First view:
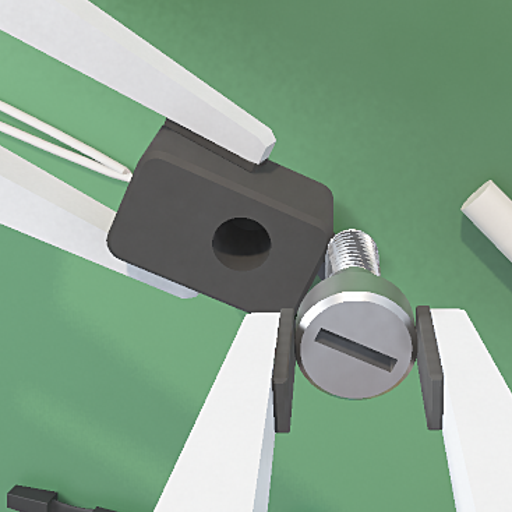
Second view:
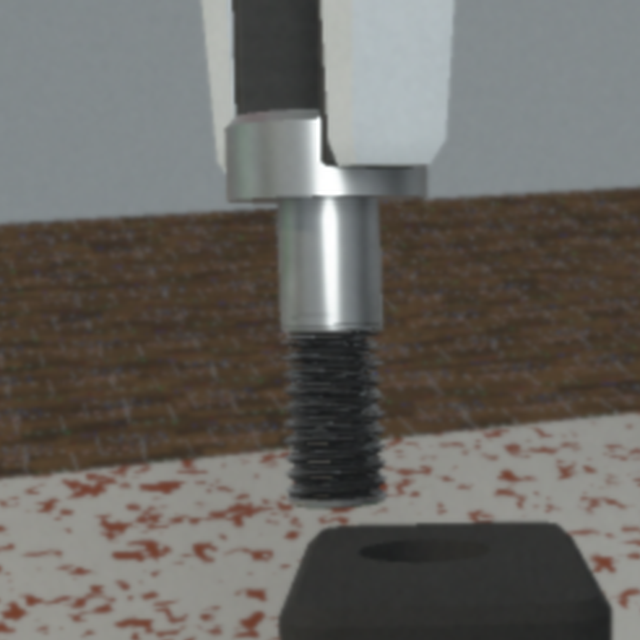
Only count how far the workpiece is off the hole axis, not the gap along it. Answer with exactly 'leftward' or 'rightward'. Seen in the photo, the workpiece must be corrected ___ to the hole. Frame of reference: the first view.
leftward
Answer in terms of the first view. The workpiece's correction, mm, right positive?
-16.9 mm
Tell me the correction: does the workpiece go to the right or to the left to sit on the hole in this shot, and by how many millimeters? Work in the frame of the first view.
To the left, 16.9 millimeters
